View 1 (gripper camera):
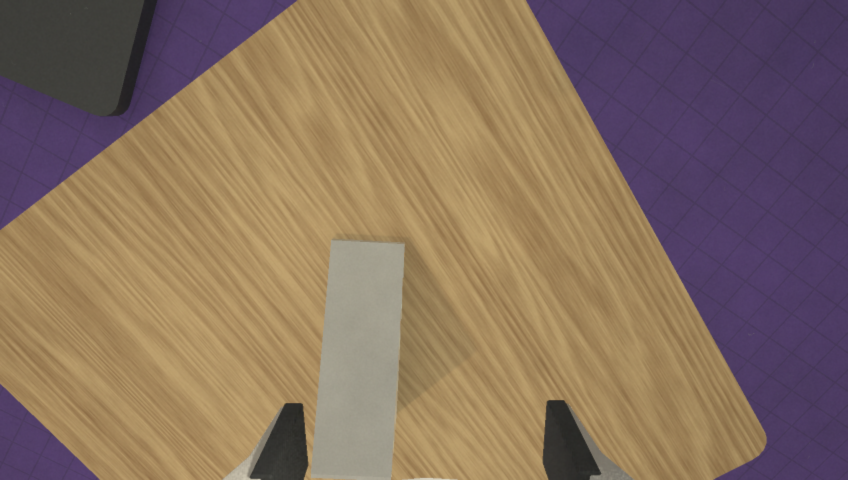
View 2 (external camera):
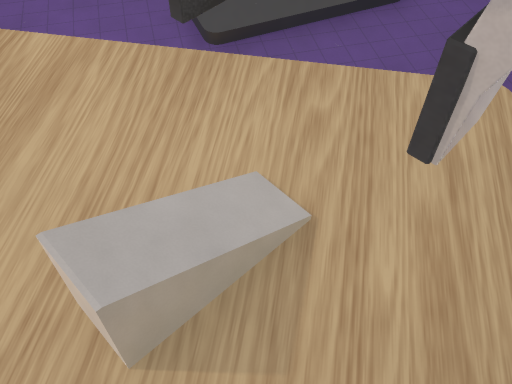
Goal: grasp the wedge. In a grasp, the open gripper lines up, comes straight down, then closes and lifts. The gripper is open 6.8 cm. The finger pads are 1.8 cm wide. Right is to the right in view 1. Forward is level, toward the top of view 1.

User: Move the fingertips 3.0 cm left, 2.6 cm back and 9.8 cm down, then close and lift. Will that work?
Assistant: Yes

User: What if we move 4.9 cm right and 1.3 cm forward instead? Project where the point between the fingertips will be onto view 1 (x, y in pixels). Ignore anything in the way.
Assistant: (599, 394)
